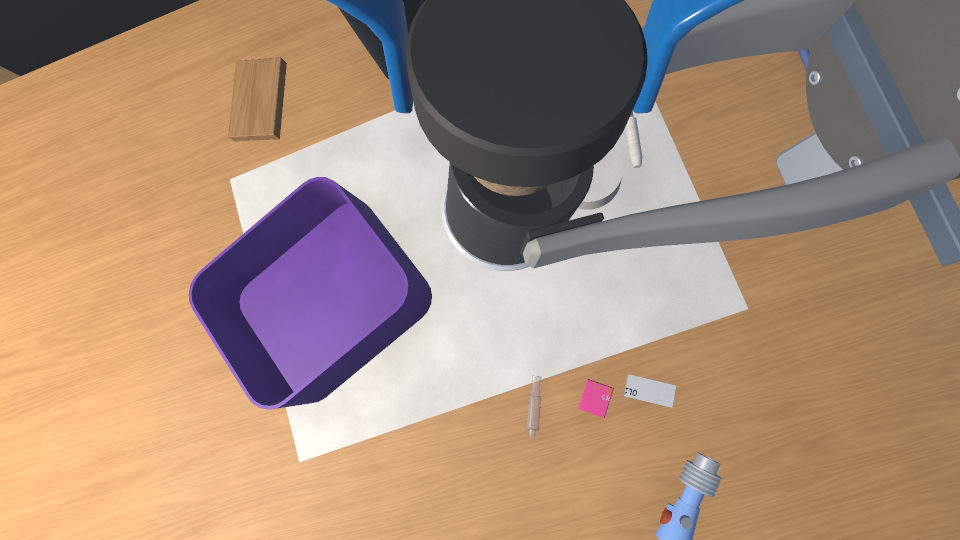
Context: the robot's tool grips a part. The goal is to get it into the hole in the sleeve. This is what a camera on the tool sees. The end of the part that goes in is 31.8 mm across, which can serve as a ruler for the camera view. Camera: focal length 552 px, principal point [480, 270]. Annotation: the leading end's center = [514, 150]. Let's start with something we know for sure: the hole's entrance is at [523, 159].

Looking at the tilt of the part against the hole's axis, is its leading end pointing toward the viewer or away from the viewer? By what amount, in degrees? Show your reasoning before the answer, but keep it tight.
If it were straight, the part would be seen about 29° from end-on
It's seen about 31° from end-on
Its rear end leans 31 - 29 = 2° away from the viewer, so its leading end points toward the viewer
Final answer: 2° toward
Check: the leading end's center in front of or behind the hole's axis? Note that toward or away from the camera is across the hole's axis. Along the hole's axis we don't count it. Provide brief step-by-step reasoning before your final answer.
Leading end at [514, 150], hole at [523, 159]
Gap along the axis ≈ 14.1 mm
Pushed straight in, it lands at [506, 174]
Its miss has a component of 19.9 px toward the viewer
Scale that way ≈ 3.34 px/mm
Offset = 19.9 / 3.34 = 6.0 mm
Final answer: in front
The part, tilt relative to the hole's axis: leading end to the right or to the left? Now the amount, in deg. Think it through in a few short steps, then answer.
Leading end at [514, 150]
30 mm back along its center line: [524, 70]
If it were straight, that would be at [538, 77]
The difference has a component of 16.0 px to the left
At about 5.17 px/mm, that's 16.0 / 5.17 = 3.1 mm
Its rear end leans asin(3.1 / 30) = 6° that way, so its leading end points to the right
Final answer: 6° right
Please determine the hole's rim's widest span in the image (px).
117
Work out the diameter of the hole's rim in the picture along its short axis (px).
105
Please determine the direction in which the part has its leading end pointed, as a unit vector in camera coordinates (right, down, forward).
[0.00, 0.31, 0.95]
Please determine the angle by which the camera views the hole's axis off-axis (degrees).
28
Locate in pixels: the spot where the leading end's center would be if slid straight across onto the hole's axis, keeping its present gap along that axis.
[532, 133]
